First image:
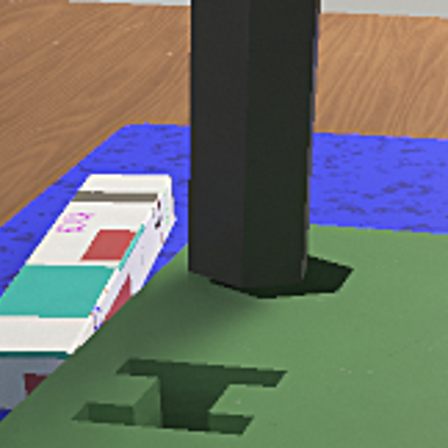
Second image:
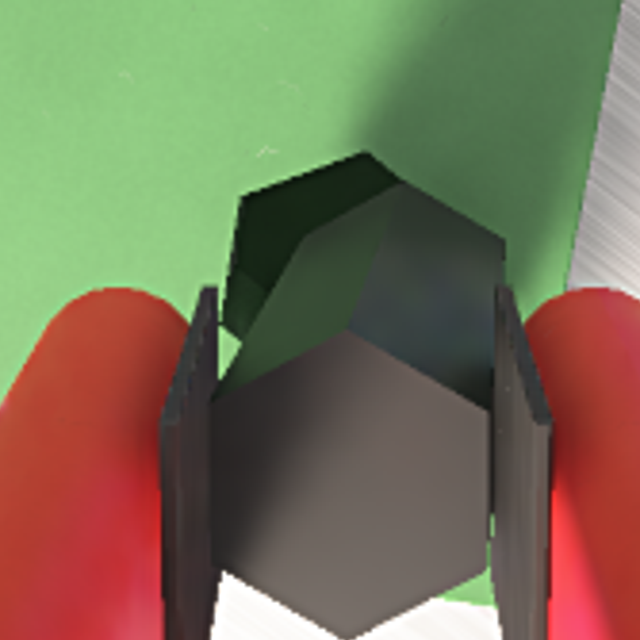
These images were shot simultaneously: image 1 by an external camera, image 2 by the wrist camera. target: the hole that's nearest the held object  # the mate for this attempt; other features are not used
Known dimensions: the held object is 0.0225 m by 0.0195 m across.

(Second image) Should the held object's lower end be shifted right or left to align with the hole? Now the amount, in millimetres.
Left, 5.9 mm
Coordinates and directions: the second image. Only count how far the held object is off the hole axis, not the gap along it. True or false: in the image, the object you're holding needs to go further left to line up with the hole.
True
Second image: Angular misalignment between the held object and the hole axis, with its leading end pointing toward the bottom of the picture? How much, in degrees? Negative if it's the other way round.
1
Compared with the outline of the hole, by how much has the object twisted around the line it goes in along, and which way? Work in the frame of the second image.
Anticlockwise, 10°.
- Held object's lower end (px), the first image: (248, 266)
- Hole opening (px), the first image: (282, 275)
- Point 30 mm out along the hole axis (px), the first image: (274, 96)
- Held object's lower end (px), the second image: (404, 294)
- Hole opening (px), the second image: (343, 280)
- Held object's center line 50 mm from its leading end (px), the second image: (360, 440)
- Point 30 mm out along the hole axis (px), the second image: (341, 360)
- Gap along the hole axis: 1.1 mm
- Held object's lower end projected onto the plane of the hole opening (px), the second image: (403, 291)
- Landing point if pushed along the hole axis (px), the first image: (249, 272)
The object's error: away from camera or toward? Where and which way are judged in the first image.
Away from the camera.
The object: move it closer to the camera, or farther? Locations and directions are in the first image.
Closer
